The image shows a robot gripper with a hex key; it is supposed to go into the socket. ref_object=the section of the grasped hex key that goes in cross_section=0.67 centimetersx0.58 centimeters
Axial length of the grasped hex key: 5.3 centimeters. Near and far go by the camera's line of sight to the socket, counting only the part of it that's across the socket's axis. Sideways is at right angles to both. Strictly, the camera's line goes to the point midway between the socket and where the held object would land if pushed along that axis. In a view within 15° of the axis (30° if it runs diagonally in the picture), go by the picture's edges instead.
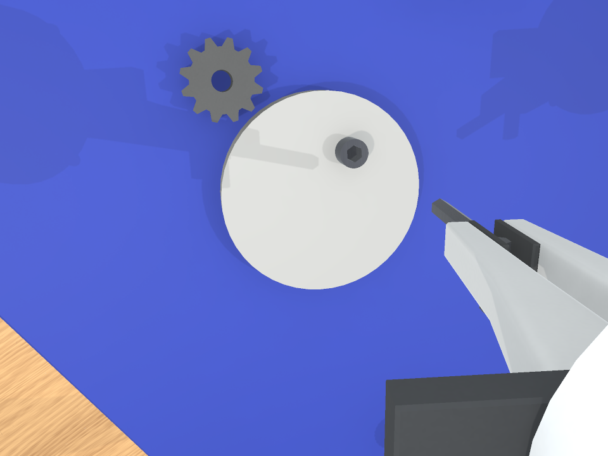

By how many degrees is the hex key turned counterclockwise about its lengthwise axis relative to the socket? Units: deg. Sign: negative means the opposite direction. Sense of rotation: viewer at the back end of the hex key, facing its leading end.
-4.2
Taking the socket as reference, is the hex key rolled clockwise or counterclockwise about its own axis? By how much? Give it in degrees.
clockwise, 4.2°
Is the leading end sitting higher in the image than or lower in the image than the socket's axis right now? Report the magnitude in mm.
lower, 3.8 mm
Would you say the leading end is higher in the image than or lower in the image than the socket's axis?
lower
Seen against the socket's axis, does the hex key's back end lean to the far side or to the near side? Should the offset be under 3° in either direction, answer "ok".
near side
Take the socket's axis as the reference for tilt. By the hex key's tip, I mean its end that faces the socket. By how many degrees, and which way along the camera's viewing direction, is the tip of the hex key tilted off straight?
7.6° away from the camera
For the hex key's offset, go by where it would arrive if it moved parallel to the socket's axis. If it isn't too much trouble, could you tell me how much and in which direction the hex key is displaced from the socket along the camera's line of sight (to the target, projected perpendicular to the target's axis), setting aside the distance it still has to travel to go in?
23.2 mm away from the camera
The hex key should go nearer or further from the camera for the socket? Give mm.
Nearer, 23.2 mm.
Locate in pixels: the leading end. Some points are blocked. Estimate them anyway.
(439, 206)
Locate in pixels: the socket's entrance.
(354, 153)
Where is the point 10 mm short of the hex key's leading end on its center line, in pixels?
(448, 213)
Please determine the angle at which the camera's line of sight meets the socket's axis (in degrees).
19.0°
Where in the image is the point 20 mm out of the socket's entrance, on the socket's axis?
(369, 160)
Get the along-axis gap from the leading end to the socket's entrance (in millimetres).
45.2 mm
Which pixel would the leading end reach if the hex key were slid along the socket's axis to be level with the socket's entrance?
(393, 183)
